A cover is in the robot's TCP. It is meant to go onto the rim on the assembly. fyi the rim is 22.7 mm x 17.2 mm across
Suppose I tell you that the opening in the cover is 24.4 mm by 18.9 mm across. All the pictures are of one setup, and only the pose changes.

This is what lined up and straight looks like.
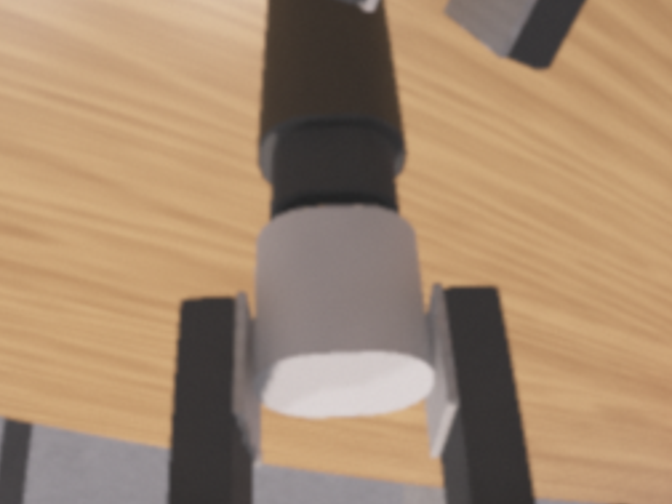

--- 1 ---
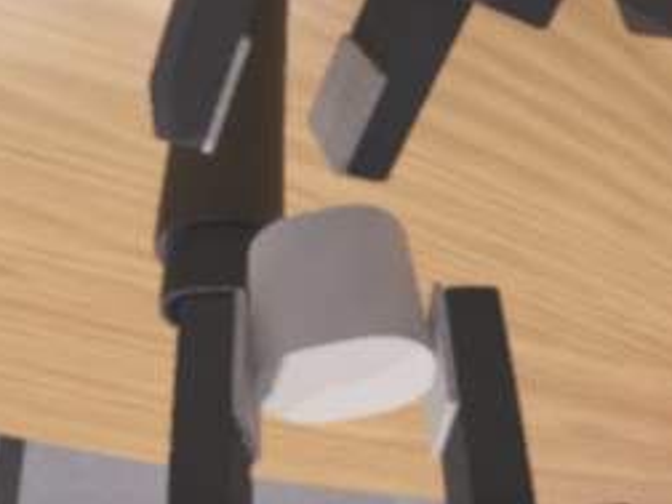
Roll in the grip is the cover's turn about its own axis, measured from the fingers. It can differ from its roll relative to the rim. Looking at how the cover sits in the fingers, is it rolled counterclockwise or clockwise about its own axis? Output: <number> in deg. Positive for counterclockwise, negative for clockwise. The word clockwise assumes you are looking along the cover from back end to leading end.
10.4
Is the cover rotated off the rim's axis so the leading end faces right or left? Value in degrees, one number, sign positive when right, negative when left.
-3.0
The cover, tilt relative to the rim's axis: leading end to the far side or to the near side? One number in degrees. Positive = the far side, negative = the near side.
5.9
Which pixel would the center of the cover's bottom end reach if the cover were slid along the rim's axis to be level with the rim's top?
(328, 238)
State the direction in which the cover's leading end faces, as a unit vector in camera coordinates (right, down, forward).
[-0.13, -0.81, 0.57]
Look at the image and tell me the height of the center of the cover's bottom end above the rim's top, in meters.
0.0029

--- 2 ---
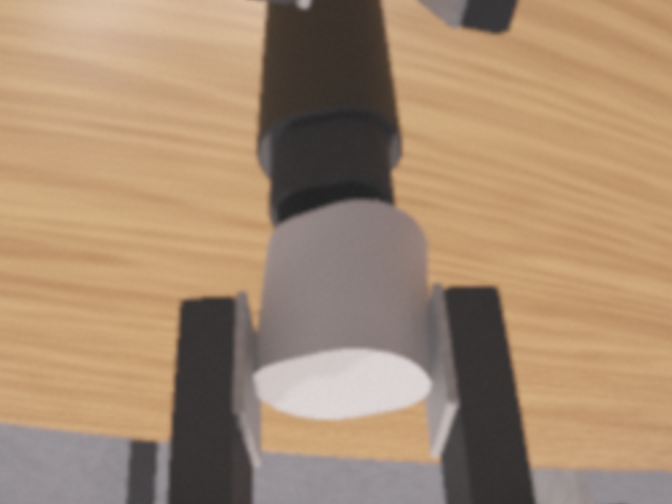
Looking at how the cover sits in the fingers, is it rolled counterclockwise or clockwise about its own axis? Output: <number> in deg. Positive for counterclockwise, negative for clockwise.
29.1
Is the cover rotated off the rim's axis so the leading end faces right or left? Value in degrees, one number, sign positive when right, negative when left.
5.1
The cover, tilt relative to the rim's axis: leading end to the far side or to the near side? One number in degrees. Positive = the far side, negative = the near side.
-0.7
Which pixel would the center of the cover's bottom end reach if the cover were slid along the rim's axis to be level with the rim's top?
(344, 206)
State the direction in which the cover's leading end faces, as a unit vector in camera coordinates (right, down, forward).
[0.03, -0.87, 0.49]
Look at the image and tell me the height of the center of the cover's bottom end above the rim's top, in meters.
0.0087

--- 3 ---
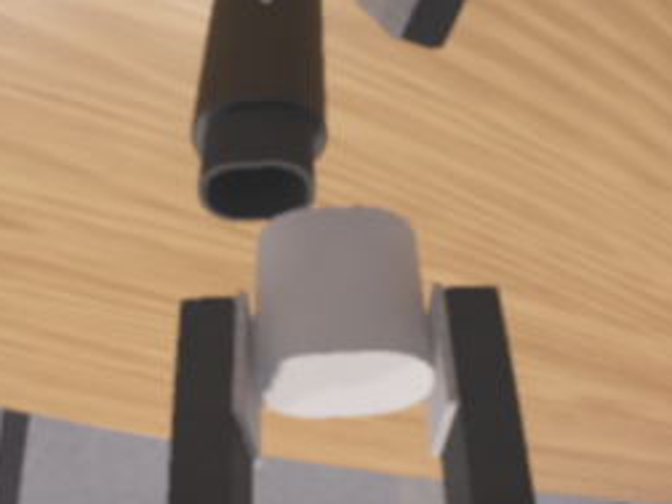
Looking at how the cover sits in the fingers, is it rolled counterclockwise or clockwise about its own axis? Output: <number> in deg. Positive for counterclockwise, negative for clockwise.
0.0
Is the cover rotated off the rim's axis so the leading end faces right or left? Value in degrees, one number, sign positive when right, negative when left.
-0.1
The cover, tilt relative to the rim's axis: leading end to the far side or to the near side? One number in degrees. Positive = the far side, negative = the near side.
0.0
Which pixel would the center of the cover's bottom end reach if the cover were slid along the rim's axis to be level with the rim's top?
(332, 169)
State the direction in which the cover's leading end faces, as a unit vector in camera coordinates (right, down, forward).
[-0.07, -0.87, 0.49]
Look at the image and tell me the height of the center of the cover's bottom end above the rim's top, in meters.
0.0179

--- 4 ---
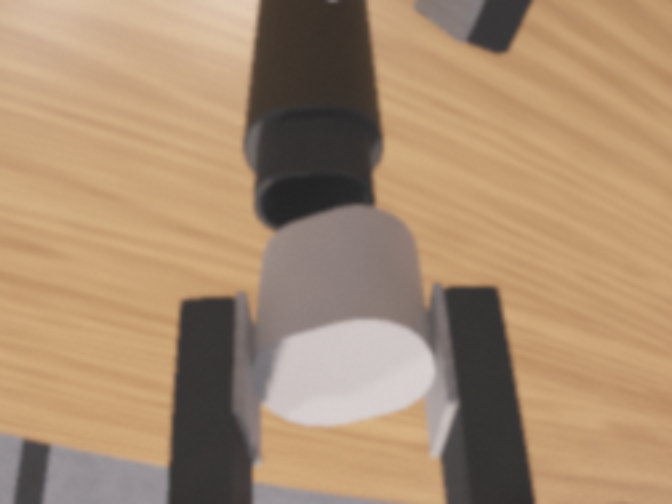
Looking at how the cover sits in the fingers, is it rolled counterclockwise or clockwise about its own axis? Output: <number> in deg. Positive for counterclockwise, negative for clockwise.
19.7
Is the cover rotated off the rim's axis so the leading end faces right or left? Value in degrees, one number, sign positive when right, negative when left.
1.4
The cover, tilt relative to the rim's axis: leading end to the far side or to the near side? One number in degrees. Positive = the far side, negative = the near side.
10.8
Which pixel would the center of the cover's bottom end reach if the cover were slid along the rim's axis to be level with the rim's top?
(337, 204)
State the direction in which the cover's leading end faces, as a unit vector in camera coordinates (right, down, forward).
[-0.04, -0.73, 0.69]
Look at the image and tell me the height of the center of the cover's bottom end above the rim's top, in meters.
0.0134

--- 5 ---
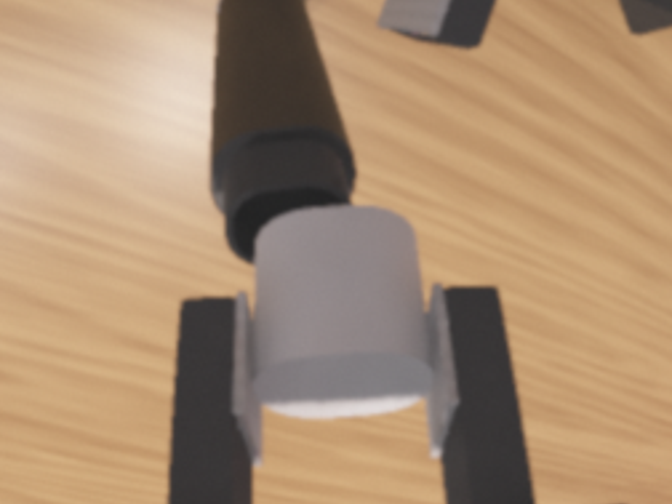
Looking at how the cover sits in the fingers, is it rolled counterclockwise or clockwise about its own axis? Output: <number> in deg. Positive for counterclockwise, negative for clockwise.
4.6
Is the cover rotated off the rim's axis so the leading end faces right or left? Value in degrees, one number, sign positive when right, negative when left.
7.2
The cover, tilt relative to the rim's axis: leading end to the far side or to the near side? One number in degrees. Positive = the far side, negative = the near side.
-15.1
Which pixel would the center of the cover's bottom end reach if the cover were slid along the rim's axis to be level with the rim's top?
(332, 231)
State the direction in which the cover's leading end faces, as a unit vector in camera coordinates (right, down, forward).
[-0.06, -0.87, 0.49]
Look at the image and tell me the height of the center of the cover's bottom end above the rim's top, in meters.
0.0045

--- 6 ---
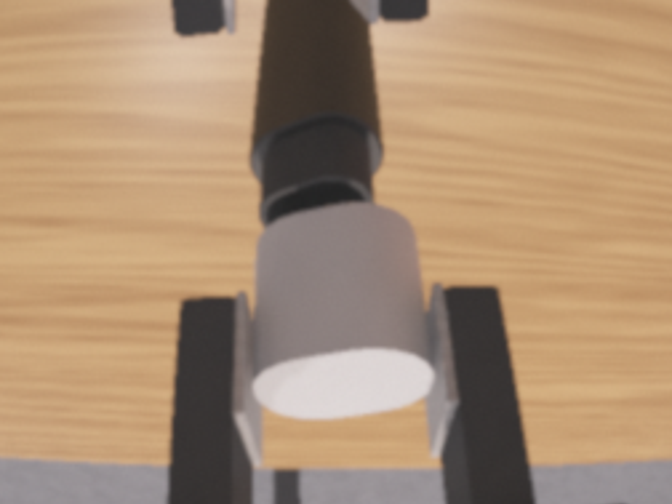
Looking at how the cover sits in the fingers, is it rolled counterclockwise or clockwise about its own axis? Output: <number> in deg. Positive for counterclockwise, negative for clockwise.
14.1
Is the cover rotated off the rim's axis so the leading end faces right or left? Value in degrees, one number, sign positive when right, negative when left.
-0.7
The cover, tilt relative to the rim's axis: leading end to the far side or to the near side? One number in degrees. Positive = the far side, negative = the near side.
-2.9
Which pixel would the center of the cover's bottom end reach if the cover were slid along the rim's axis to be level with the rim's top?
(334, 179)
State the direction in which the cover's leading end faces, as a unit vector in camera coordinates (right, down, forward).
[-0.06, -0.87, 0.49]
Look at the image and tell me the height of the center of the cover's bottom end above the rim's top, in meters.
0.0162

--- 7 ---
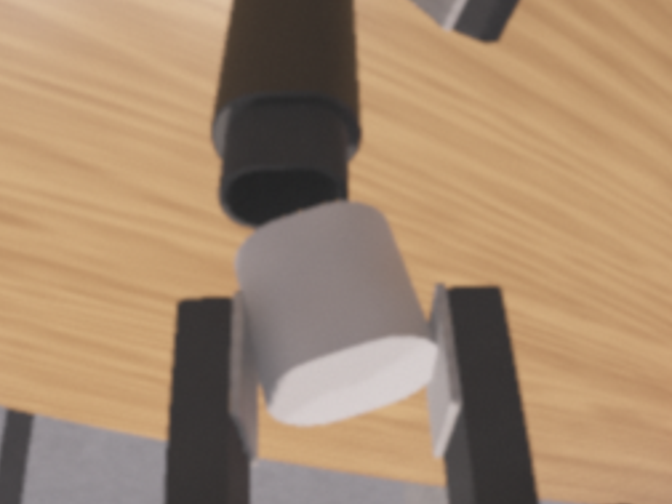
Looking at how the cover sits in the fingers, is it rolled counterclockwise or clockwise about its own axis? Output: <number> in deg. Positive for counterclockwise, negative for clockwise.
10.0
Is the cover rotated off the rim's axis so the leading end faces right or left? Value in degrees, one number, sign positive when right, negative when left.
-13.1
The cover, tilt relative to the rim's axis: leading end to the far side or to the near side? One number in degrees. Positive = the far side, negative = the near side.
2.8
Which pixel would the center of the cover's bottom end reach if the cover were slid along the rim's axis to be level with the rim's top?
(313, 213)
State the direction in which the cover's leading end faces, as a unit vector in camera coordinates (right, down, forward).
[-0.27, -0.82, 0.50]
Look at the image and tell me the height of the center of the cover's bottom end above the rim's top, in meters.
0.0082
